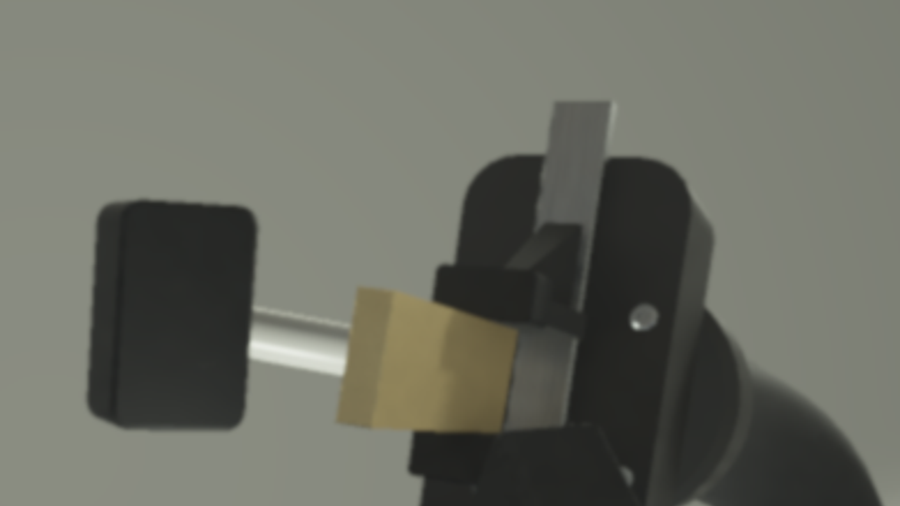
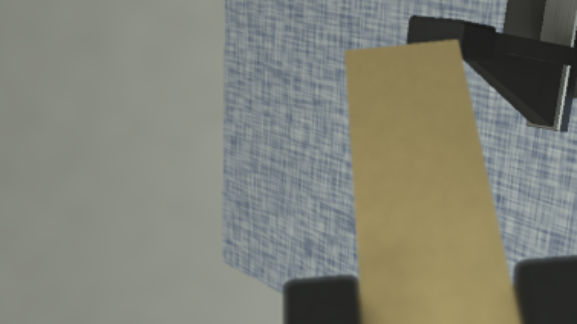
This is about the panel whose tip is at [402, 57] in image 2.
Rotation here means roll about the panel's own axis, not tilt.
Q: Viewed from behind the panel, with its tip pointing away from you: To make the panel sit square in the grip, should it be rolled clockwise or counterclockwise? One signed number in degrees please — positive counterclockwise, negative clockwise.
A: -1

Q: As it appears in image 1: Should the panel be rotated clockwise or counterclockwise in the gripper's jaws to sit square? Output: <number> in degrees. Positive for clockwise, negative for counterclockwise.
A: -1

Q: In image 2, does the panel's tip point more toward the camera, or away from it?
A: Away
